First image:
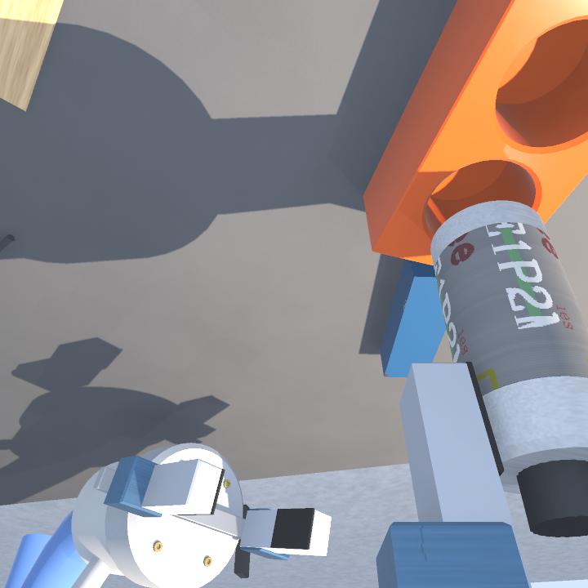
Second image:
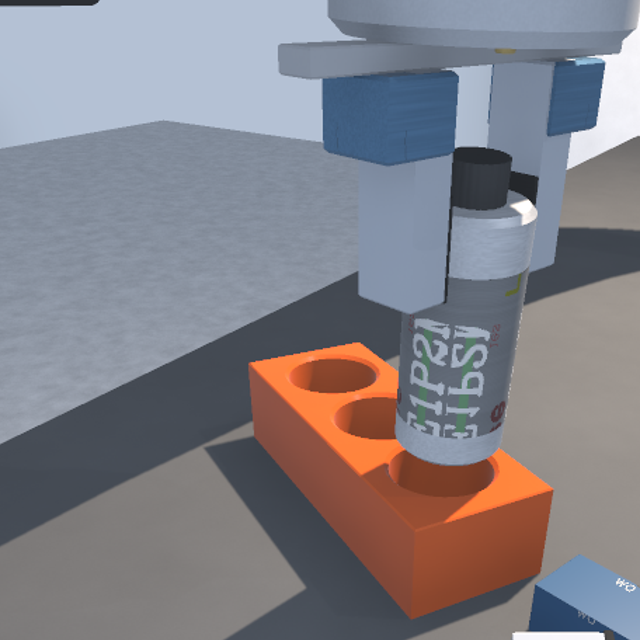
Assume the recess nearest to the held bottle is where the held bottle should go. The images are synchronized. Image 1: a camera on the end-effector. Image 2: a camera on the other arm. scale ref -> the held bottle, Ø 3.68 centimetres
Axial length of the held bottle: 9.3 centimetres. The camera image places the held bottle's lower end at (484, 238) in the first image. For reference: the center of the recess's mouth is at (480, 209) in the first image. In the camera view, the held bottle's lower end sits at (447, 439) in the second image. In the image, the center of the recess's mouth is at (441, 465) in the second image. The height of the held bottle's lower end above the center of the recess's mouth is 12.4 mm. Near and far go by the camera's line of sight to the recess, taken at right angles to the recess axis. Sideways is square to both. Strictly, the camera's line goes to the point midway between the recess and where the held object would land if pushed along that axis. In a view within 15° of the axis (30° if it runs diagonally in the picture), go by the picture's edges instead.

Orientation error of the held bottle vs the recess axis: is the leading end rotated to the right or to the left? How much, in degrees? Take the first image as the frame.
3° right

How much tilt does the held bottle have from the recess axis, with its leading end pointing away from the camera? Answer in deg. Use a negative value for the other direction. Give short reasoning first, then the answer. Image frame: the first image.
If it were straight, the held bottle would be seen about 45° from end-on
It's seen about 47° from end-on
Its rear end leans 47 - 45 = 2° further from the camera, so its leading end points nearer to the camera
=> -2

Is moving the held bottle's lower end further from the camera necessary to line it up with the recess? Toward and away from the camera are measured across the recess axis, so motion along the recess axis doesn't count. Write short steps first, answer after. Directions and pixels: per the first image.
The first image: leading end at (484, 238), recess at (480, 209)
The second image: leading end at (447, 439), recess at (441, 465)
Let g be the gap along the axis, d the offset away from the first image's camera, and s the offset to the right in the first image
s ≈ -2.5 mm
In the first image it looks 9.7 mm out along the axis: 0.66 g + 0.75 d + 0.01 s = 9.7
In the second image it looks 9.3 mm out along the axis: 0.86 g - 0.07 d + 0.5 s = 9.3
Solving: g = 12.4 mm, d = 2.0 mm
=> No
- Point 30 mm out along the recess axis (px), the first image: (505, 267)
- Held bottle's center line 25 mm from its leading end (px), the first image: (501, 294)
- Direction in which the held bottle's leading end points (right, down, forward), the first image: [0.03, -0.77, 0.63]
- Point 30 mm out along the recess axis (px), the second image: (446, 389)
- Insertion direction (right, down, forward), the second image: [-0.03, 0.83, 0.56]
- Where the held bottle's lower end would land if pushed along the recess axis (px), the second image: (445, 470)
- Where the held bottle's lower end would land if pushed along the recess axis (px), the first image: (475, 215)

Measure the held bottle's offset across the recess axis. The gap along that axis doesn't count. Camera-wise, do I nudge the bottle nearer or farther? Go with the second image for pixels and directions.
farther

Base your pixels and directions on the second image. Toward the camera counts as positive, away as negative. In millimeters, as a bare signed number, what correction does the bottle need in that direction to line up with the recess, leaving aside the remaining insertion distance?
-2.7
